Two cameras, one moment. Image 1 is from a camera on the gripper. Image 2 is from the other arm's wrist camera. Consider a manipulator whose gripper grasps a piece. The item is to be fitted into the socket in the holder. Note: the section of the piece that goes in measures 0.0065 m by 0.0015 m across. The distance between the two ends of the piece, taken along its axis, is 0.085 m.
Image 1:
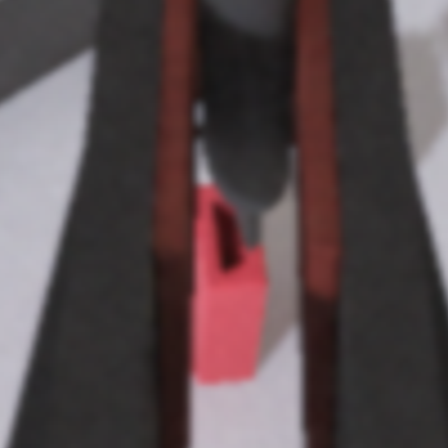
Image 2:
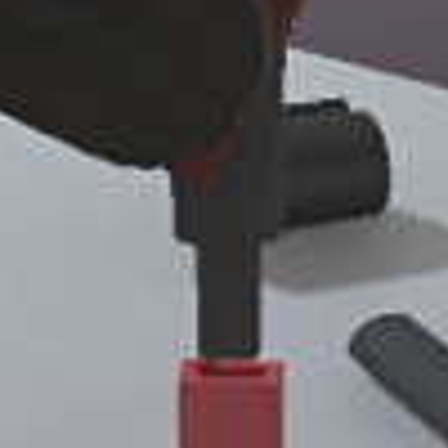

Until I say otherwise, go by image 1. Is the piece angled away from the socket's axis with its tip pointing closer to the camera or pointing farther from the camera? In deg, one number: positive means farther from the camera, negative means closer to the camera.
1
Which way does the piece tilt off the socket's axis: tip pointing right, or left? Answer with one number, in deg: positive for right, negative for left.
3
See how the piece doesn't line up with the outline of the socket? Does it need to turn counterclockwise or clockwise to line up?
clockwise
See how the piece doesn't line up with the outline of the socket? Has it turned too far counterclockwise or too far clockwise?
counterclockwise
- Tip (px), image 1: x=246, y=221
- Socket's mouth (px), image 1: x=229, y=233
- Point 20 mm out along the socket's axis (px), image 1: x=239, y=134
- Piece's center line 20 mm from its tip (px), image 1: x=246, y=121
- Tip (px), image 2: x=229, y=357
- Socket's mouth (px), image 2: x=230, y=371
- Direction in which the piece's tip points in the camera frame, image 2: [-0.01, 0.90, 0.43]
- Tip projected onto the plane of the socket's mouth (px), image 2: x=230, y=378
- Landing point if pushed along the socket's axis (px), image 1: x=245, y=231
